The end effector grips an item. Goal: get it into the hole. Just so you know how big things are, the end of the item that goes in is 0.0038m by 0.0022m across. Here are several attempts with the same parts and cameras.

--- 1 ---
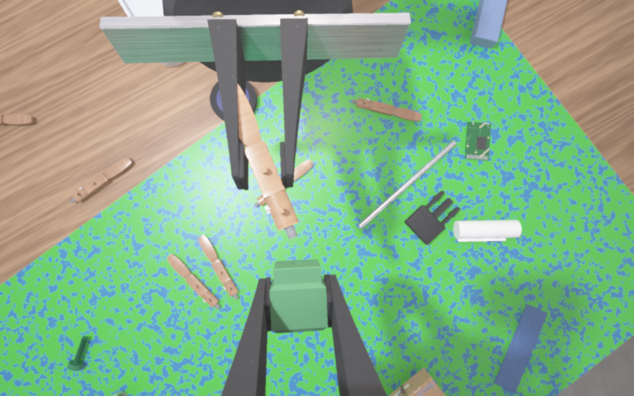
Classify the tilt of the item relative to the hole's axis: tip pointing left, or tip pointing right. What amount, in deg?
20.5 deg right
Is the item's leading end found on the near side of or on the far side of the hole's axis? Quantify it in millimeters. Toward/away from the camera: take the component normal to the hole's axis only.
1.4 mm to the far side
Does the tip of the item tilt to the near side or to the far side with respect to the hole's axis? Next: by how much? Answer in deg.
4.0 deg to the near side
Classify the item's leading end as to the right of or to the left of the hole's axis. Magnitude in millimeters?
0.9 mm left
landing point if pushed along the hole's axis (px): (294, 262)

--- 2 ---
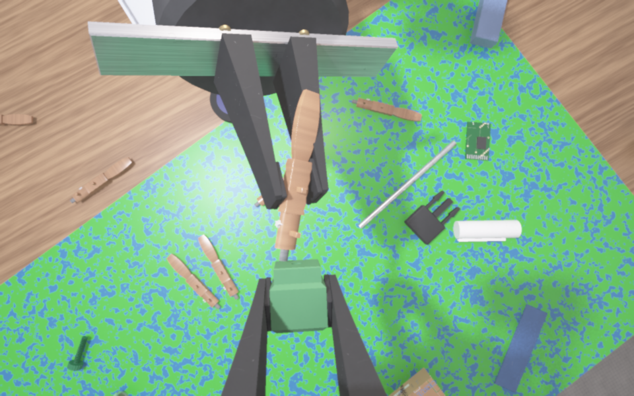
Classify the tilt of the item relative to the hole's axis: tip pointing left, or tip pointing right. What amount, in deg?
11.9 deg left
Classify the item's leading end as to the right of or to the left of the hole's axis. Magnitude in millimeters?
5.3 mm left
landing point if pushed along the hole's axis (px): (283, 264)

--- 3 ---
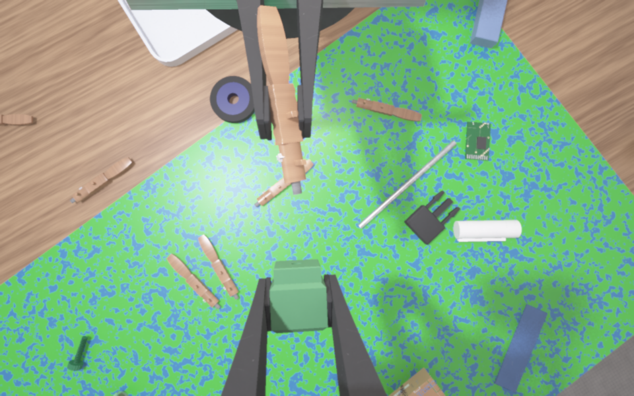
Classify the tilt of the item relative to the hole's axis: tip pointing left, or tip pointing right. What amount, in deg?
6.9 deg right
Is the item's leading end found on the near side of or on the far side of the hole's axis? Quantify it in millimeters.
7.7 mm to the near side
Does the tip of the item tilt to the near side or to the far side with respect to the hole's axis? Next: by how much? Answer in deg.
4.6 deg to the far side
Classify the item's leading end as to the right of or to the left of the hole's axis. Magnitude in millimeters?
1.4 mm right
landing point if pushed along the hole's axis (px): (300, 267)

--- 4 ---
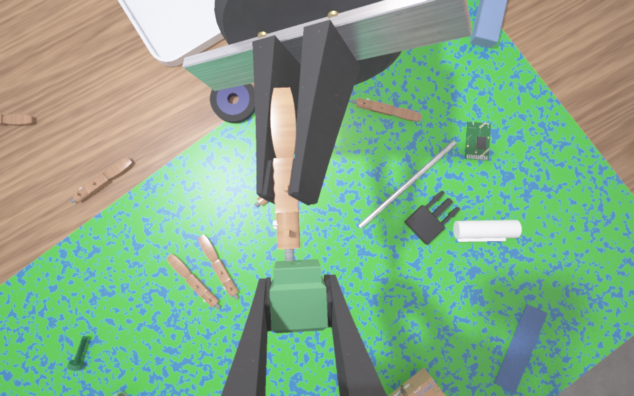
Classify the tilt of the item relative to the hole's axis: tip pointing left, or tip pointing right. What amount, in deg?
0.0 deg
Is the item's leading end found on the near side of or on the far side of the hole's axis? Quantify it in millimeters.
0.4 mm to the near side
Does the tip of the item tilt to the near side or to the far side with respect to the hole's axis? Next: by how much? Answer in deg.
0.0 deg
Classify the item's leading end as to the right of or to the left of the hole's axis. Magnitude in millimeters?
2.8 mm left
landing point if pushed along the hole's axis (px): (289, 264)

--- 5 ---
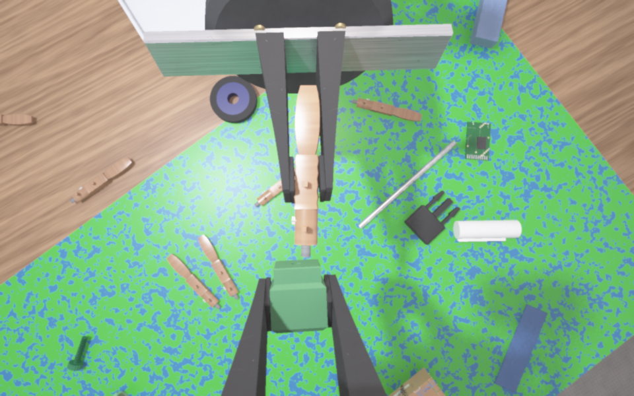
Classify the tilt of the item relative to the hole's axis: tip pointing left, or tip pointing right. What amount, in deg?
3.3 deg left
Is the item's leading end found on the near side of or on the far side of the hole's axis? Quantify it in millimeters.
0.1 mm to the far side
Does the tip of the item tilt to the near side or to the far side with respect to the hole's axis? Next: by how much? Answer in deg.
0.4 deg to the near side
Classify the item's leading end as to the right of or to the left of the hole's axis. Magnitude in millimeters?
3.5 mm right
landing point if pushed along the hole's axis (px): (306, 263)

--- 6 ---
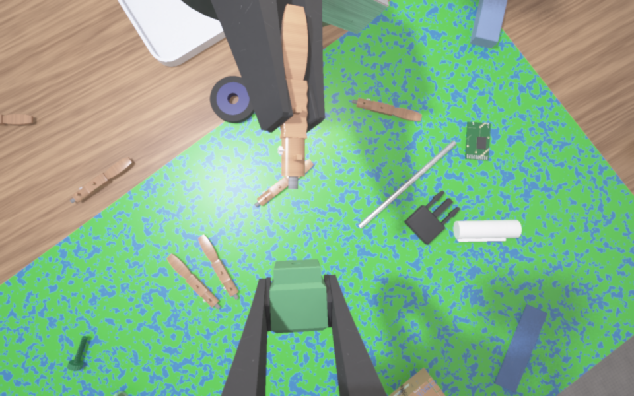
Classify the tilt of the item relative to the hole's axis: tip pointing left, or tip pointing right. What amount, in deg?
2.9 deg left
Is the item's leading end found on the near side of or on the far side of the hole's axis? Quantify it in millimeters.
6.8 mm to the near side
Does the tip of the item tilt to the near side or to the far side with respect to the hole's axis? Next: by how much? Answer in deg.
1.0 deg to the far side
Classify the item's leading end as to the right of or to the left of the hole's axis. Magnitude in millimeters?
0.3 mm left
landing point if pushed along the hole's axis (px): (296, 267)
